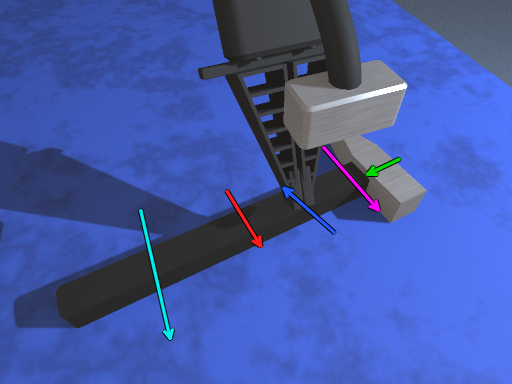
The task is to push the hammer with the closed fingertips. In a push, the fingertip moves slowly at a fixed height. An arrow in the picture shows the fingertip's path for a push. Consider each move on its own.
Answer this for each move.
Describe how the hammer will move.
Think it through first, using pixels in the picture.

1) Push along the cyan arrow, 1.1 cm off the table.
Center of mass: (356, 180)
Path: (140, 210) to (170, 338)
Looking along the push, its line passes 18.3 cm right of the center of mass.
Pushing on the right turns it counterclockwise.
Answer: It slides, and turns counterclockwise by about 20° (seen from above).

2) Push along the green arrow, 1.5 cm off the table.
Center of mass: (356, 180)
Path: (399, 159) to (367, 174)
The line of the push goes through the center of mass.
That leaves almost no lever to turn it.
Answer: It slides along with almost no turn.
